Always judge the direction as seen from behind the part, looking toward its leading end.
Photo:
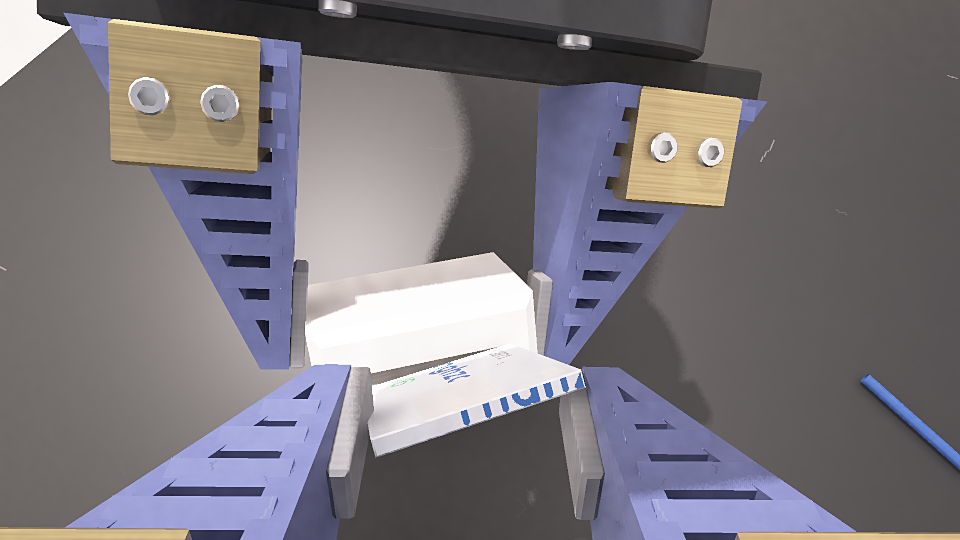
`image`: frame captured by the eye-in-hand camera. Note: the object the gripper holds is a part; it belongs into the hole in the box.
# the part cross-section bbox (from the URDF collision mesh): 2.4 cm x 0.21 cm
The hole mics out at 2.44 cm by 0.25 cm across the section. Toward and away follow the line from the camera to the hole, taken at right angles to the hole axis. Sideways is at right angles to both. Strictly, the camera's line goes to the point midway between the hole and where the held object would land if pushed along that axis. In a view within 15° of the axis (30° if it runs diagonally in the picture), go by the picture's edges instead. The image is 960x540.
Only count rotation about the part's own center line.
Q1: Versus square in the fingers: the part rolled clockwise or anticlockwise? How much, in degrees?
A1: Anticlockwise, 16°
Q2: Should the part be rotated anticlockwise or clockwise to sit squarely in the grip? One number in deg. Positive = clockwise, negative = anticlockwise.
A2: 16
